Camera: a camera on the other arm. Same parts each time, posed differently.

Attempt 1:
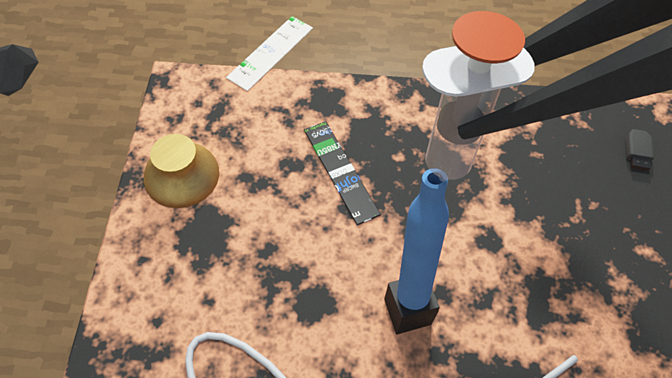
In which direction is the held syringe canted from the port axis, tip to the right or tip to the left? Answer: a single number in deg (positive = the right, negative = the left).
-4
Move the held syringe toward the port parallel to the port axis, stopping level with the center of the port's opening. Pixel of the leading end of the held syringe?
(442, 179)
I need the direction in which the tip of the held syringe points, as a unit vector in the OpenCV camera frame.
[-0.03, 0.56, 0.83]

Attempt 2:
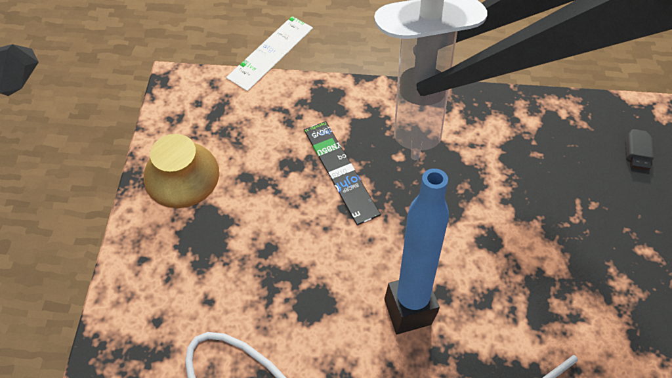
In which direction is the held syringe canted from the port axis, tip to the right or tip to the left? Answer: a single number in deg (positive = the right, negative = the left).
1
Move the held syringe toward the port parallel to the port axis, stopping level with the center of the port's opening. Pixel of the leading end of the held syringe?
(412, 174)
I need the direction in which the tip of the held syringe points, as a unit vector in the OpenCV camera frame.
[0.02, 0.70, 0.72]

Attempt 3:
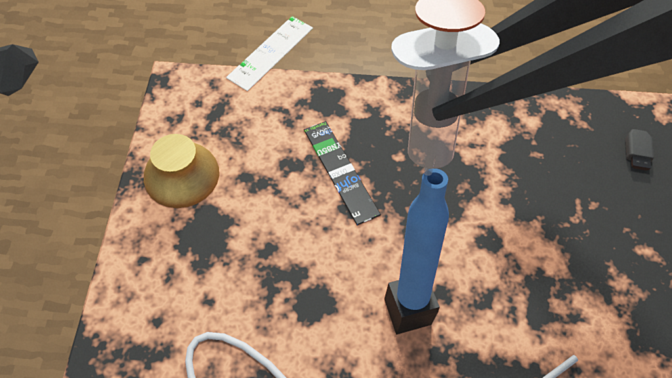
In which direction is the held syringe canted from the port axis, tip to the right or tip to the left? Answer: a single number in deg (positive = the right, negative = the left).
1
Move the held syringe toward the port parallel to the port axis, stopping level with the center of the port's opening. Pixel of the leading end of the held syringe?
(427, 173)
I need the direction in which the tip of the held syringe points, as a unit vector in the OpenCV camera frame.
[0.02, 0.67, 0.74]

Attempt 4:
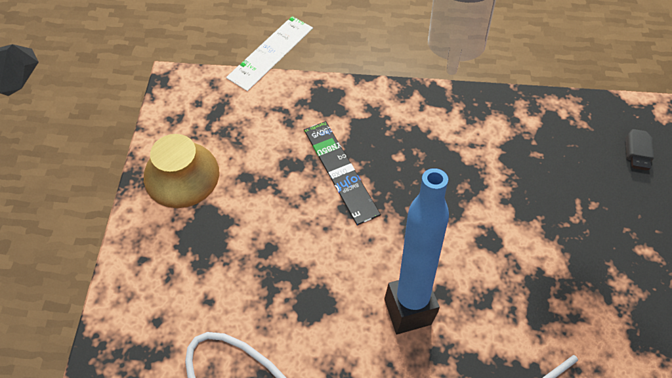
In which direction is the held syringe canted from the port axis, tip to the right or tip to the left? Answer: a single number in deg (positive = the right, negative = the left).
0
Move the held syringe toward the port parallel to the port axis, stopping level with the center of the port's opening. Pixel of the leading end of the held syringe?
(432, 178)
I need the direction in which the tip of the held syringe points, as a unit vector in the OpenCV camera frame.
[0.02, 0.62, 0.79]

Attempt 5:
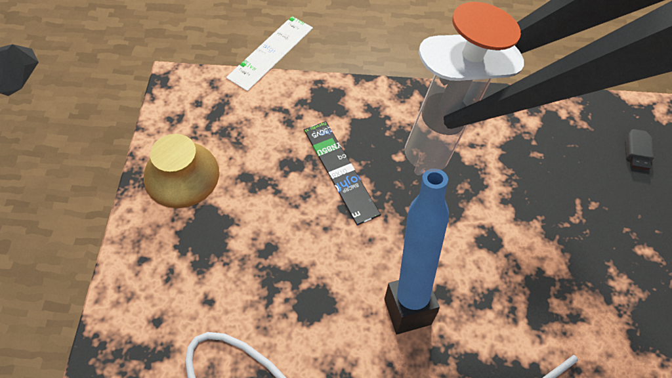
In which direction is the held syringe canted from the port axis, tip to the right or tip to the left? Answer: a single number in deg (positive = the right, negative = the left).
-11
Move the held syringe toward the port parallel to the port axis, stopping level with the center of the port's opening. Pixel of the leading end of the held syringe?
(418, 172)
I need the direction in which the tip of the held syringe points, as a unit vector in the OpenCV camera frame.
[-0.18, 0.59, 0.79]

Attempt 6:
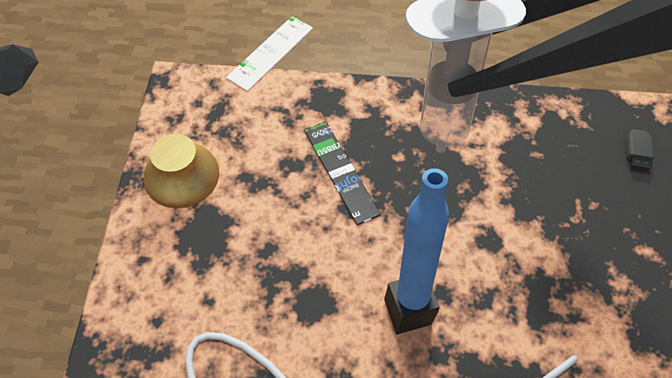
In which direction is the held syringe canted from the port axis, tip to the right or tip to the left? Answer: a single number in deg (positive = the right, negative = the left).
0
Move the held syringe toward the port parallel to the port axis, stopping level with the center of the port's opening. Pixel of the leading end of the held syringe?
(435, 178)
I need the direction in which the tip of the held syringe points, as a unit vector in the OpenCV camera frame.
[0.02, 0.61, 0.79]

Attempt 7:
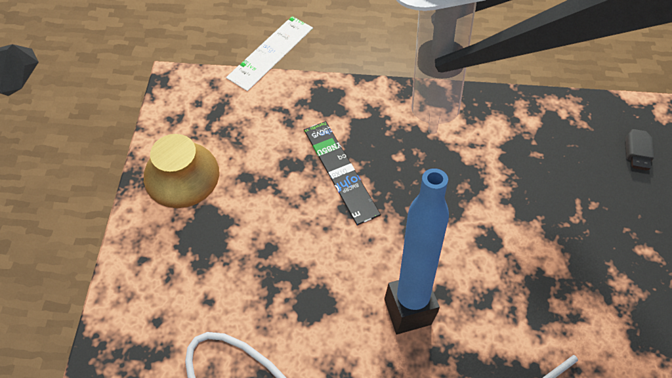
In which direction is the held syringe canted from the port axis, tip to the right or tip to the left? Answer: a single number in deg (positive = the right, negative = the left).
2
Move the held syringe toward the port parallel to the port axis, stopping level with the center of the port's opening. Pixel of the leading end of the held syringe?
(428, 160)
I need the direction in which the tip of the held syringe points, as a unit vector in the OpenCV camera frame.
[0.04, 0.67, 0.74]

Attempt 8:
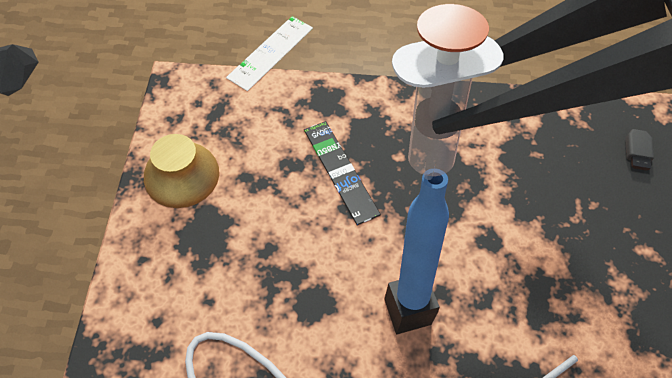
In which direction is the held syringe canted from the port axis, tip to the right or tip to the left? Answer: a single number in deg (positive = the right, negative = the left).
0
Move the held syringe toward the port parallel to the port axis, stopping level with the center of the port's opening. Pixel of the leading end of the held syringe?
(428, 176)
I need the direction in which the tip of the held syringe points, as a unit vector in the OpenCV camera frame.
[0.02, 0.60, 0.80]
